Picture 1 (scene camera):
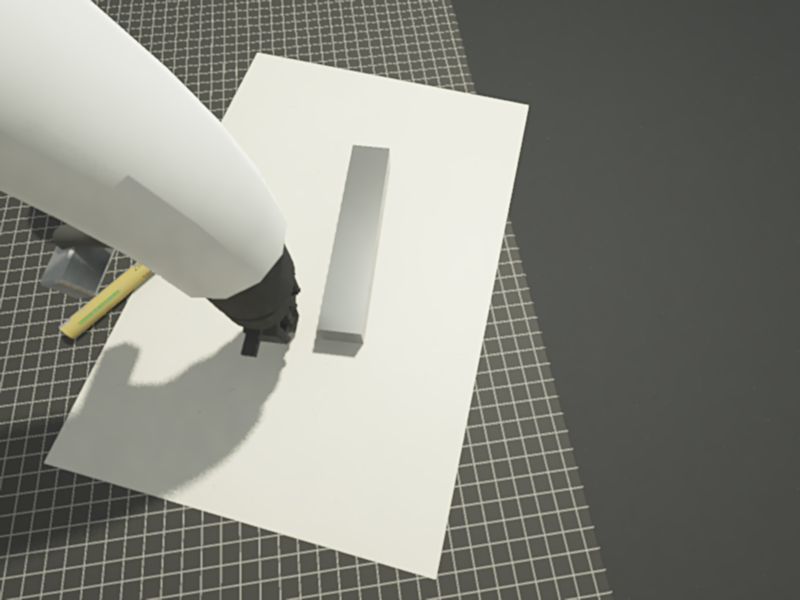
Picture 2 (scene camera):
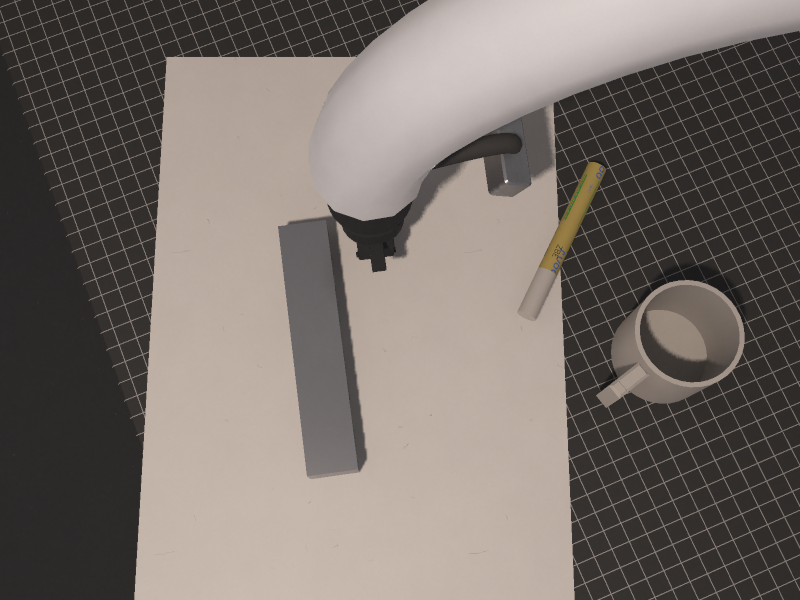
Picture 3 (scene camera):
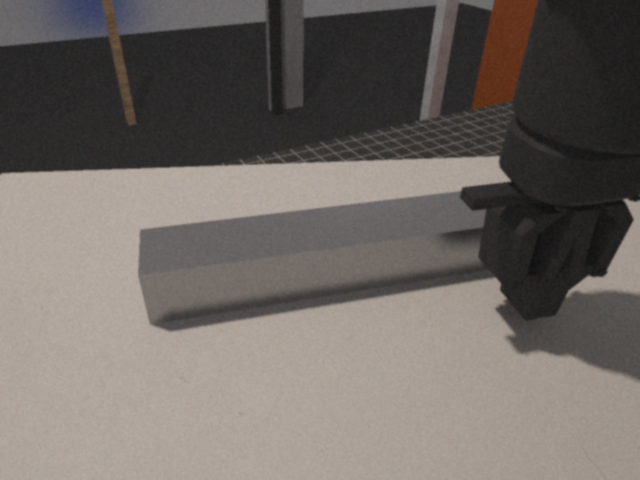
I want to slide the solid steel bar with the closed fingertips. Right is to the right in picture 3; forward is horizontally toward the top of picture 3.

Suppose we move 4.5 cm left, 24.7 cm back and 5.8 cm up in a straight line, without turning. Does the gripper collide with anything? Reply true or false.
true
